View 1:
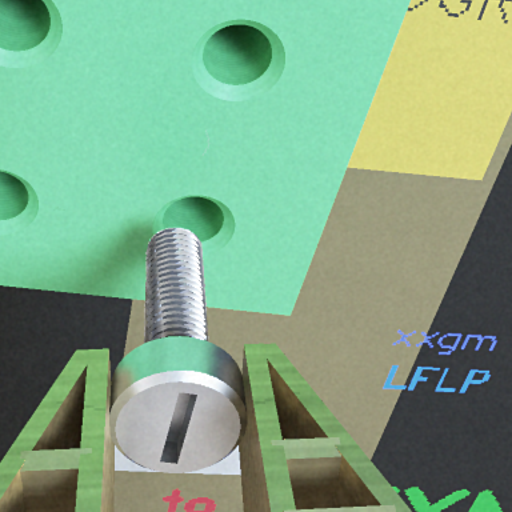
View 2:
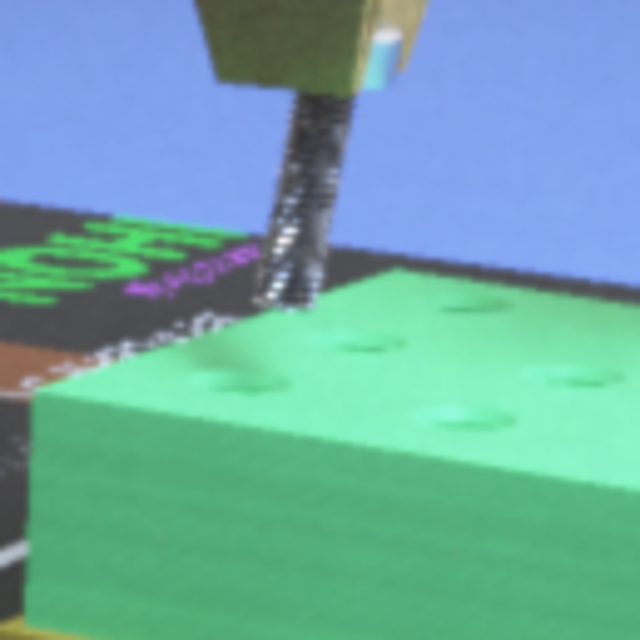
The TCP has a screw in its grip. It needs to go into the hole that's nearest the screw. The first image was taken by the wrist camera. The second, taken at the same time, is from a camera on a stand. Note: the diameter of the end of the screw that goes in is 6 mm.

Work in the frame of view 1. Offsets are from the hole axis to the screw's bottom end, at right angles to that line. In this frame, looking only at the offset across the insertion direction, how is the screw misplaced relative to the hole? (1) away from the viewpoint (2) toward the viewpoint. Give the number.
2

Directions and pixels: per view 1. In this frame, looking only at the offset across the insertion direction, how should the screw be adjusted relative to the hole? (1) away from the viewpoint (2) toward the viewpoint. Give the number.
1
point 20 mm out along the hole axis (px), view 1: (203, 362)
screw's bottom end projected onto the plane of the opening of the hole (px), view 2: (280, 379)
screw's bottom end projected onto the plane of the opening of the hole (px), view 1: (172, 208)
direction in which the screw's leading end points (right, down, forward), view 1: [-0.07, -0.51, 0.86]
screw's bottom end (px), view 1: (174, 249)

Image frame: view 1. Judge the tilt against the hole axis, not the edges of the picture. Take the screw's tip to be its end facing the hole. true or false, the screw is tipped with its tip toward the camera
false

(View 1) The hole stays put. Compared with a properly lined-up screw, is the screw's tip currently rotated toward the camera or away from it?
The tip is rotated 8.6° away from the camera.
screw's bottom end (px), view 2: (283, 305)
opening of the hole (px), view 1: (193, 227)
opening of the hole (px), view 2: (240, 381)
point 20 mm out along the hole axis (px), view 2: (250, 158)
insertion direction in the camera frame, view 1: [-0.08, -0.63, 0.77]

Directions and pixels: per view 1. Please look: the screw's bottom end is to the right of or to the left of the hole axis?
left
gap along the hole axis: 7 mm
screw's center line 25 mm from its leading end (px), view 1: (178, 417)

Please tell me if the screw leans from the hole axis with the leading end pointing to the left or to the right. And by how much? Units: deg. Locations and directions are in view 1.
right, 0.7°
